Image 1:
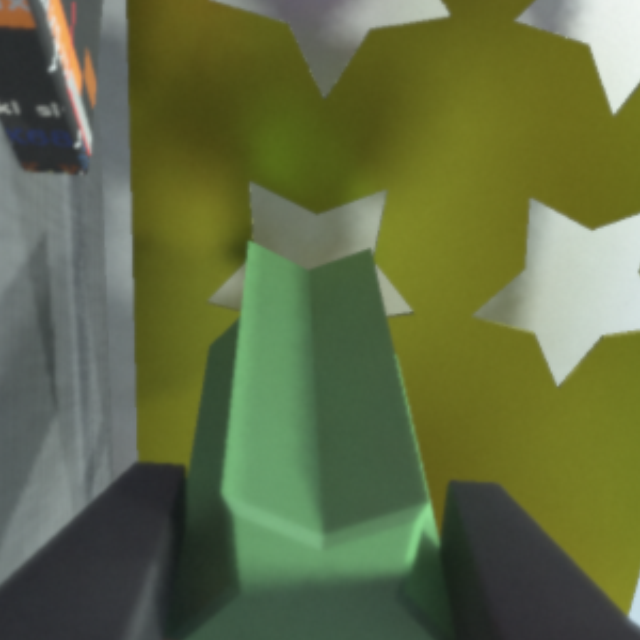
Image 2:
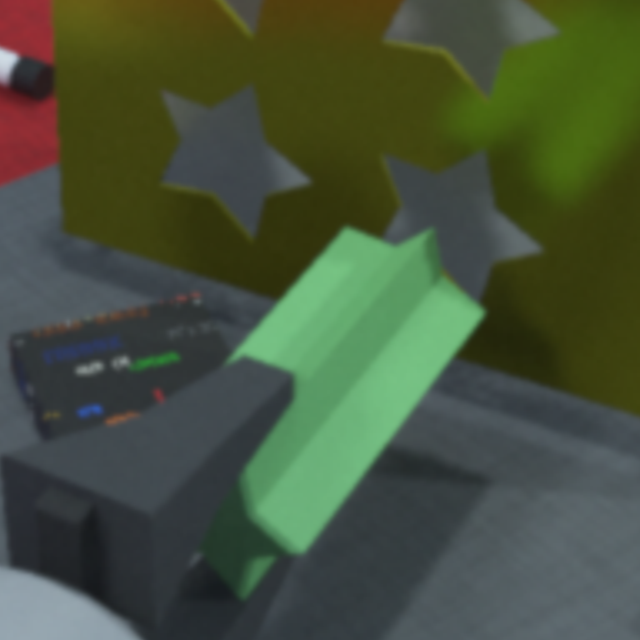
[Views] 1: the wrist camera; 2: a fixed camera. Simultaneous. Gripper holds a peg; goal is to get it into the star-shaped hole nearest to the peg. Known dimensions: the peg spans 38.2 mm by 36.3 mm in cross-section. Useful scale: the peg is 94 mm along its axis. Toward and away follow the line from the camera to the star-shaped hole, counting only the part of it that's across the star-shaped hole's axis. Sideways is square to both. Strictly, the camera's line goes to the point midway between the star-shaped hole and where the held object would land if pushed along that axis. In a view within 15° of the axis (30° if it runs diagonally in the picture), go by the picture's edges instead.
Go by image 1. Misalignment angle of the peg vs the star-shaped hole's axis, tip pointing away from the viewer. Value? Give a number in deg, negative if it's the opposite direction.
0

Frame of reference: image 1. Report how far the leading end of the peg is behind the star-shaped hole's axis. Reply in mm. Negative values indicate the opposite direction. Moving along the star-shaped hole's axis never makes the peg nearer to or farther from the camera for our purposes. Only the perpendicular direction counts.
0.3

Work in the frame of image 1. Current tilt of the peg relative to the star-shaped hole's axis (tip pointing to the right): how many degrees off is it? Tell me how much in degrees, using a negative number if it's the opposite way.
0
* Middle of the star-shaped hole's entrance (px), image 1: (312, 276)
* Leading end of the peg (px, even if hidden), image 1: (305, 320)
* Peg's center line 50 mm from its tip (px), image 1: (309, 440)
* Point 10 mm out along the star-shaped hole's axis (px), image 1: (313, 292)
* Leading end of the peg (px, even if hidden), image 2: (409, 284)
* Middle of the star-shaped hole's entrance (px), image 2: (451, 224)
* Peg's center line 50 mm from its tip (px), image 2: (312, 404)
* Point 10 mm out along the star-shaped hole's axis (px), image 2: (433, 245)
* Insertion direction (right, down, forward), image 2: [0.45, -0.42, 0.79]
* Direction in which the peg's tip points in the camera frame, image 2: [0.45, -0.42, 0.79]
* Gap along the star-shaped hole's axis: 24.7 mm
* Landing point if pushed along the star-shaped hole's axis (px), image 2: (452, 232)
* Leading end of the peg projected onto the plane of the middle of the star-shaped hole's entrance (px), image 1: (303, 277)

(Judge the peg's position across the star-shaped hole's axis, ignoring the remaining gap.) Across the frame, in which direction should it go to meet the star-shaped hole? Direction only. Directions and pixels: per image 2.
left

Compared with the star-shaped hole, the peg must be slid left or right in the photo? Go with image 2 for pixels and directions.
Left
